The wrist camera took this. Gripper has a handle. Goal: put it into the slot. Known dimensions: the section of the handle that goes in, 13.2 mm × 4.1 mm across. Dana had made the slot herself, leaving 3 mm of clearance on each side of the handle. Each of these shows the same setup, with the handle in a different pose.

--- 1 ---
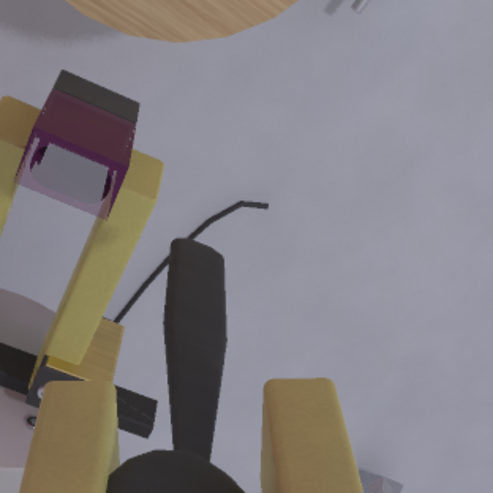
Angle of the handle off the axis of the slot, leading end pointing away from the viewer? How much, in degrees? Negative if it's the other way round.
0
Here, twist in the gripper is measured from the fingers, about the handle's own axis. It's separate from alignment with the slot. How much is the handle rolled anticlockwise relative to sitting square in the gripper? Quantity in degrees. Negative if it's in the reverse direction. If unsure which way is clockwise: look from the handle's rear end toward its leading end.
-24
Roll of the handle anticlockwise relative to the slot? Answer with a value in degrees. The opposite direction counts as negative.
1
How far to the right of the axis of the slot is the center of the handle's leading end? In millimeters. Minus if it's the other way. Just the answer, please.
31.4
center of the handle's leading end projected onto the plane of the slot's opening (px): (197, 237)

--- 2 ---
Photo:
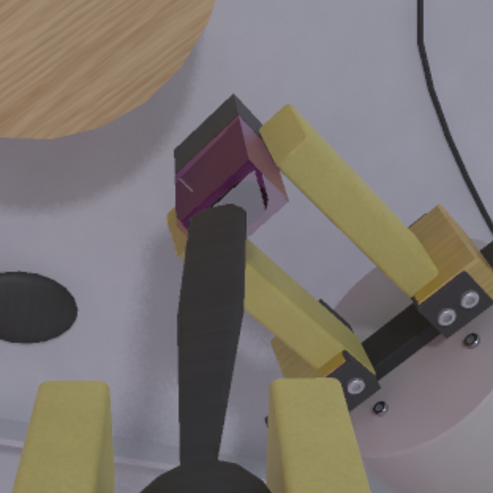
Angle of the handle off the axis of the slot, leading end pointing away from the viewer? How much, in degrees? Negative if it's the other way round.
-5
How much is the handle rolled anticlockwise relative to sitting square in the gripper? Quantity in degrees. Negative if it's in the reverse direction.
15
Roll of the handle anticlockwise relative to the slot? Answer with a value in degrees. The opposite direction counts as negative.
-28
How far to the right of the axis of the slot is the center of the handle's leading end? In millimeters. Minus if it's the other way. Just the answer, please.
-3.1
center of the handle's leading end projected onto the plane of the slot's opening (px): (216, 198)

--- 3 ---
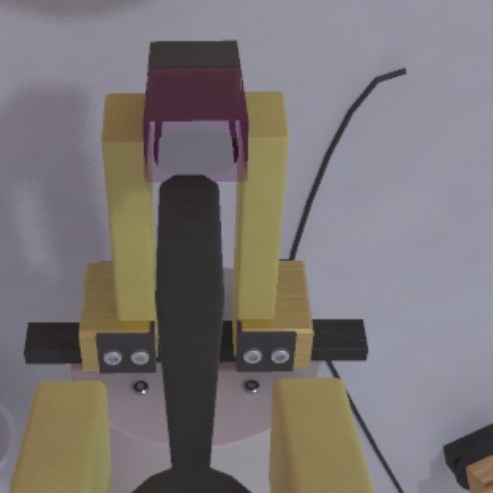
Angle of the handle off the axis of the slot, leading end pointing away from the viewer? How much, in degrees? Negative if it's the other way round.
-6
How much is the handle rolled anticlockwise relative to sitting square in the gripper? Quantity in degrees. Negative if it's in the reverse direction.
0
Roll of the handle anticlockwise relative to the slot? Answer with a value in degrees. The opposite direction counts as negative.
0
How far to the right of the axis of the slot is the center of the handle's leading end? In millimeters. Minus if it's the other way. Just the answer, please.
-1.7
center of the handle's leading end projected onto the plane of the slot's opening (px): (188, 170)

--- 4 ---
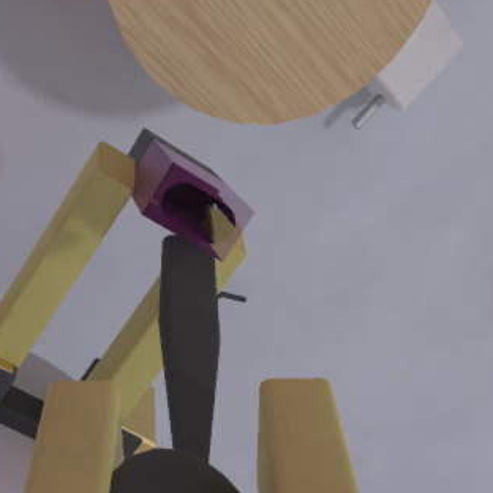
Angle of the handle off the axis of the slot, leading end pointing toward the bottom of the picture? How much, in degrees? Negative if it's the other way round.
-8
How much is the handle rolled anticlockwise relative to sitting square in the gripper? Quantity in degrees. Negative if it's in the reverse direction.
-29
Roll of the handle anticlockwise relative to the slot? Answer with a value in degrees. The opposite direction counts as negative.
4
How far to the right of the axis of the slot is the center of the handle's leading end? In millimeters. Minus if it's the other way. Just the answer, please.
-3.3
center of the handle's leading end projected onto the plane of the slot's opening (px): (184, 239)

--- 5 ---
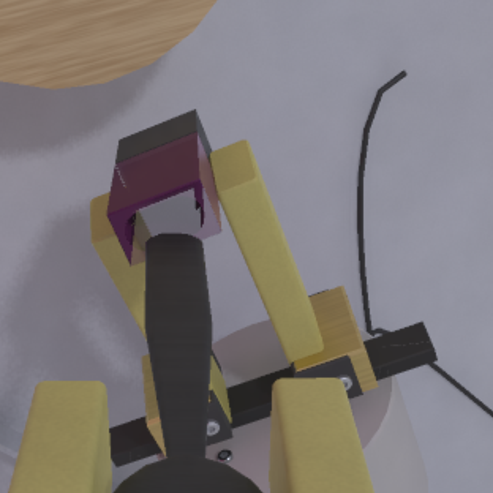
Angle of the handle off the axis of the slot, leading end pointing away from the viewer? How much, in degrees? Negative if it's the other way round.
-1
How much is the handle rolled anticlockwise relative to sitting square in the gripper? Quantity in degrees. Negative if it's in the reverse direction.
-2
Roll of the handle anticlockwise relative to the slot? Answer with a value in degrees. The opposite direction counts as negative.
-23
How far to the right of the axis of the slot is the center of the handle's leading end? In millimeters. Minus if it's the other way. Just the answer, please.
2.3
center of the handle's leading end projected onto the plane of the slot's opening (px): (173, 234)

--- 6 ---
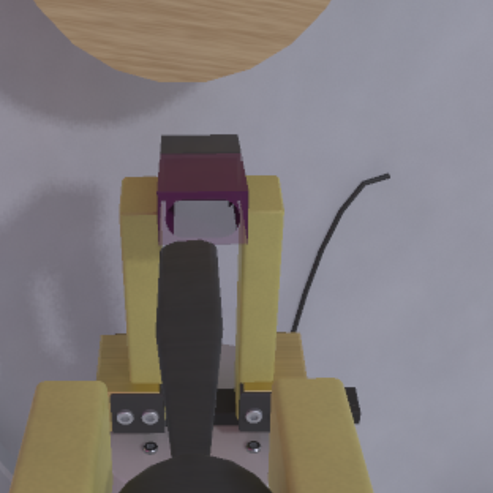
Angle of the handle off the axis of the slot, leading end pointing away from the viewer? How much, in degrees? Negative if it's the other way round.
-2
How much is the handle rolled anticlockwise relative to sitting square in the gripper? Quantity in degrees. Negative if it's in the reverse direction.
4
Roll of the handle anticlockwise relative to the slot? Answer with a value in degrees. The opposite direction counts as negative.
4
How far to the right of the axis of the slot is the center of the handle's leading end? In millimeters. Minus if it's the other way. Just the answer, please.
-3.8
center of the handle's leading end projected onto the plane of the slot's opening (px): (187, 211)

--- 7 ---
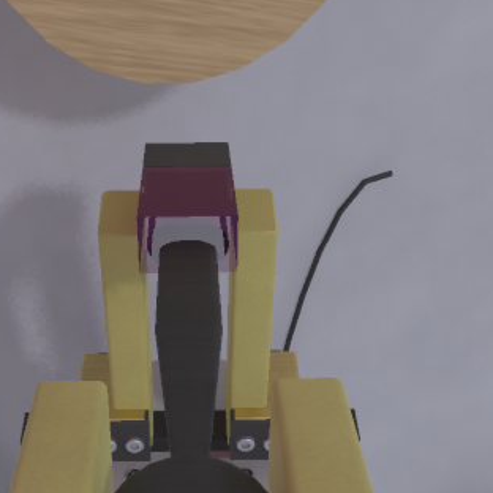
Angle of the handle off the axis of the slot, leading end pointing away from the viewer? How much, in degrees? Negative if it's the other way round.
0
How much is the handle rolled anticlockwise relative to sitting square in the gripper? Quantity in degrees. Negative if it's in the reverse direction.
0
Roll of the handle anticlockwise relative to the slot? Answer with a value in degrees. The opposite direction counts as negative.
0
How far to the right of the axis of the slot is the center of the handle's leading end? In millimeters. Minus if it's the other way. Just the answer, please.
0.0
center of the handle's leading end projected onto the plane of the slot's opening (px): (187, 245)

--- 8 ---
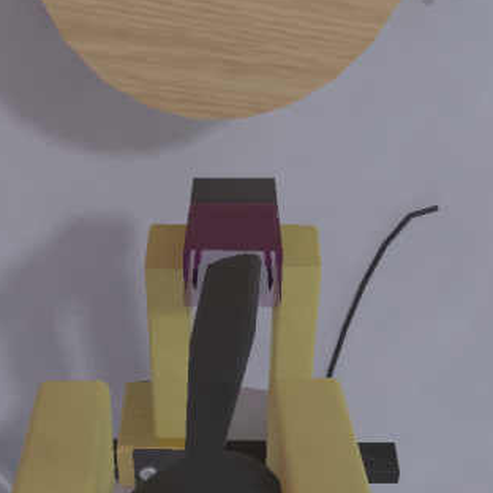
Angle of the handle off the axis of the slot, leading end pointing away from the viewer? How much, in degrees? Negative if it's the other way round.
1
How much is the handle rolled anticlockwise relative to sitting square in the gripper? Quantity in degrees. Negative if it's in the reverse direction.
16
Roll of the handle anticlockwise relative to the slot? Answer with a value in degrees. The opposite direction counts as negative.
16
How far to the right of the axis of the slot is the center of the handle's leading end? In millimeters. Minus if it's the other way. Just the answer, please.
0.4
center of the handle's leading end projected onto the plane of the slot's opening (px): (234, 260)
